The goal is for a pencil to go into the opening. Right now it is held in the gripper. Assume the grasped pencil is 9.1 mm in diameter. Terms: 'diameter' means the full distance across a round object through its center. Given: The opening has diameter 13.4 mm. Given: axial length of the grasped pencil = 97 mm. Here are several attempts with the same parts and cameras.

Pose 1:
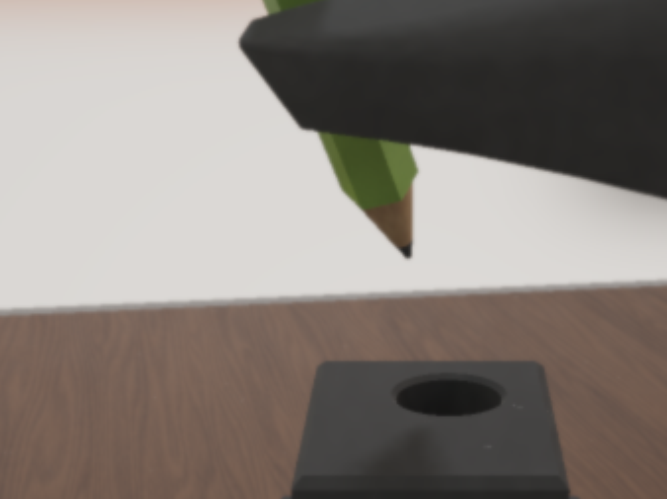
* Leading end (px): (408, 256)
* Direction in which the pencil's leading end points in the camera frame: [0.25, 0.53, 0.81]
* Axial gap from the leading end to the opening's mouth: 18.5 mm

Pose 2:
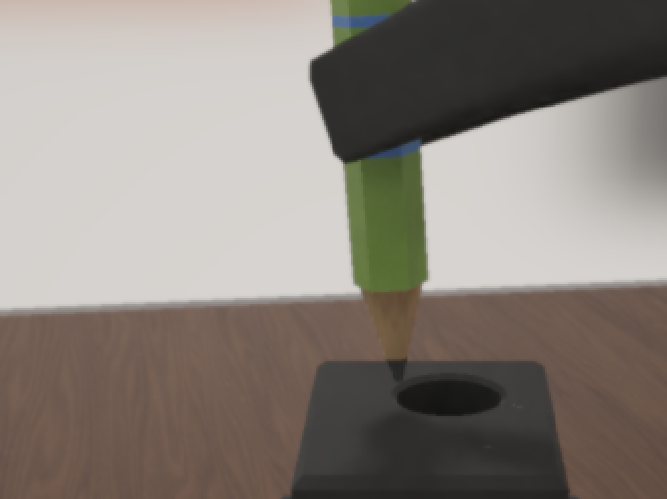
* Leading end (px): (398, 380)
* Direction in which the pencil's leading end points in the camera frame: [0.06, 0.91, 0.41]
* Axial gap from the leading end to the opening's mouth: 3.5 mm

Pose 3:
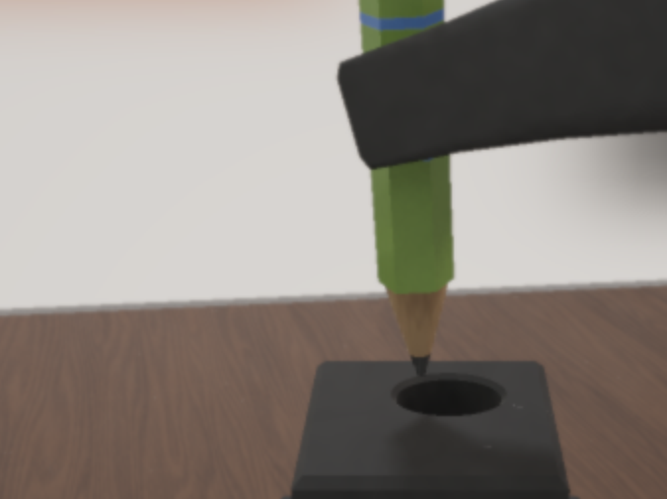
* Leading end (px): (421, 375)
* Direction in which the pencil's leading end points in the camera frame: [0.04, 0.85, 0.52]
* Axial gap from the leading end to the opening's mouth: 4.6 mm

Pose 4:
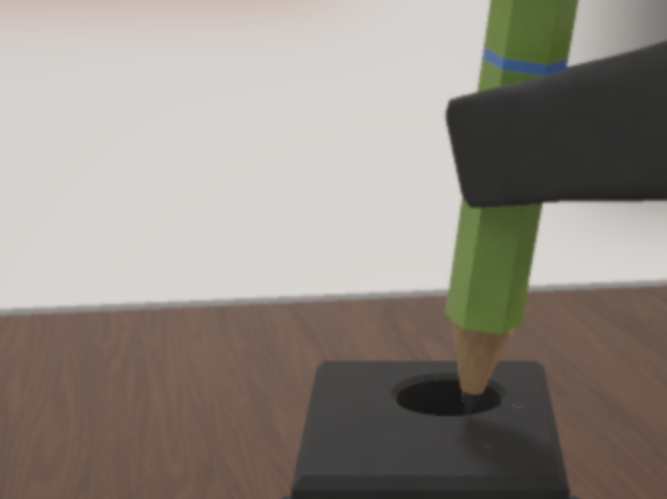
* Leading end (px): (468, 411)
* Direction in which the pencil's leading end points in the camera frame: [-0.13, 0.85, 0.51]
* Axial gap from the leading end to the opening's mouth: 0.9 mm

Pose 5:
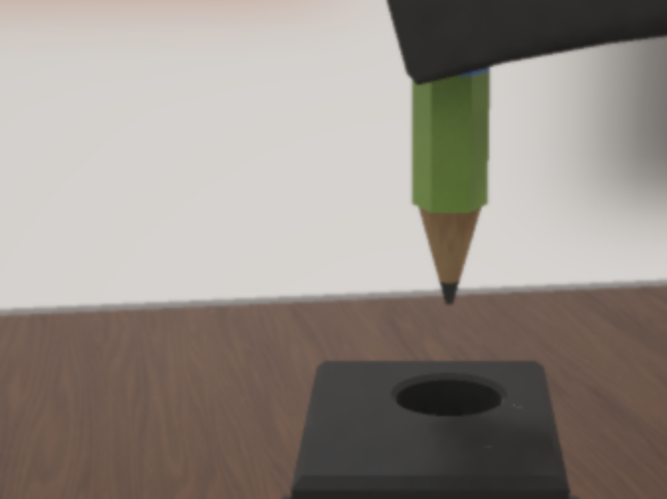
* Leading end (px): (449, 303)
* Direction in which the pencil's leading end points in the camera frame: [0.00, 0.89, 0.45]
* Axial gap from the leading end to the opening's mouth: 11.8 mm

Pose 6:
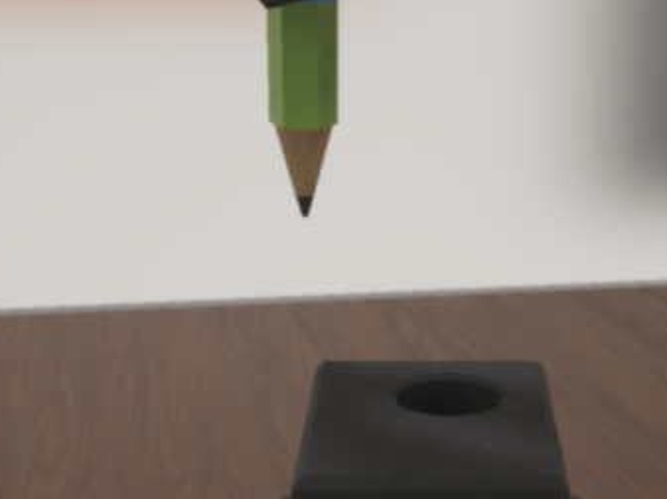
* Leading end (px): (305, 216)
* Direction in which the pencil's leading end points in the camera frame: [-0.03, 0.89, 0.45]
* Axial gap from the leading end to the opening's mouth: 17.5 mm

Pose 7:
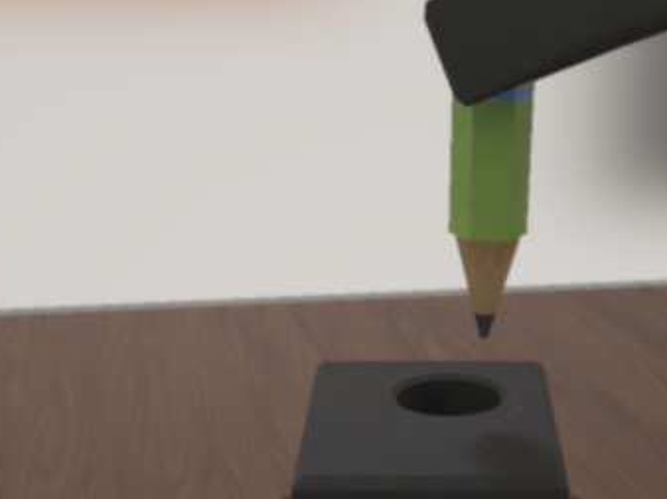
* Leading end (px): (484, 336)
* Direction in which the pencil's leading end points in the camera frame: [-0.02, 0.91, 0.41]
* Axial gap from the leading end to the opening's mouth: 10.4 mm
